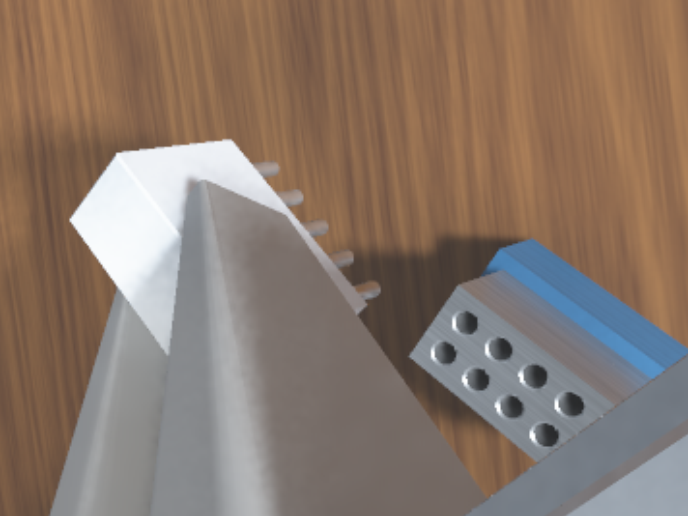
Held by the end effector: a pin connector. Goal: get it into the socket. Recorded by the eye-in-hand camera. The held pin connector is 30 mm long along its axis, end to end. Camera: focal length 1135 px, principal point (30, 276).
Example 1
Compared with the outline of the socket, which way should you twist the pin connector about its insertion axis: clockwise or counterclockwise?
Twist it counterclockwise.
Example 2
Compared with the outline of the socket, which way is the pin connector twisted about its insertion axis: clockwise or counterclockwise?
It's twisted clockwise.
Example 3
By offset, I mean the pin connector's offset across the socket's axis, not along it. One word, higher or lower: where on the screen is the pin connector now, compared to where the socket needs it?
higher
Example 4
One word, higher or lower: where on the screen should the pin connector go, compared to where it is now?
lower
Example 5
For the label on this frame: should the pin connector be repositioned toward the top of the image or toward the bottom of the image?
Bottom
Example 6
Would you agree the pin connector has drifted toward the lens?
No
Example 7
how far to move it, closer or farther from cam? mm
closer, 13.3 mm
